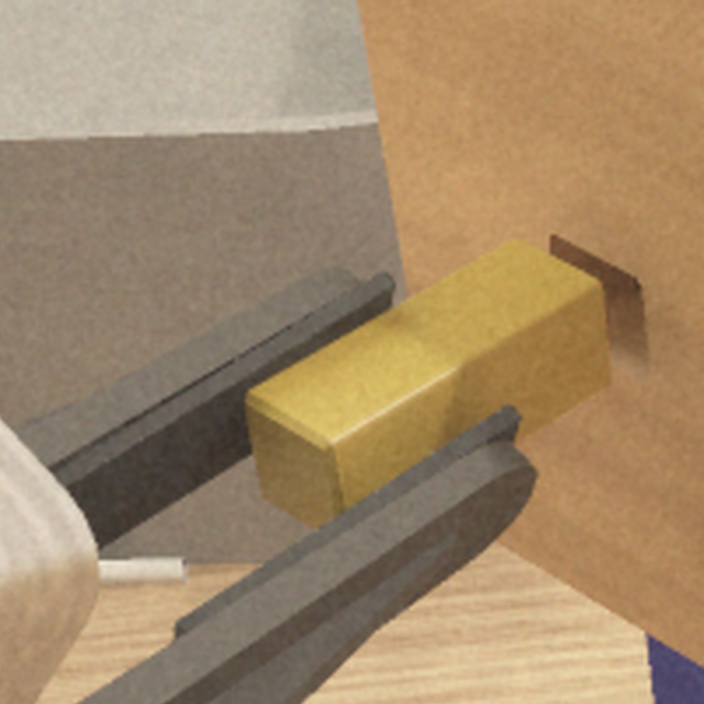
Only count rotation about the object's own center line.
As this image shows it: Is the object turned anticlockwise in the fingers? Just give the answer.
yes

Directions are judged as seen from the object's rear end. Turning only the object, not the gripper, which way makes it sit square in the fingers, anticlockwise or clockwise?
clockwise
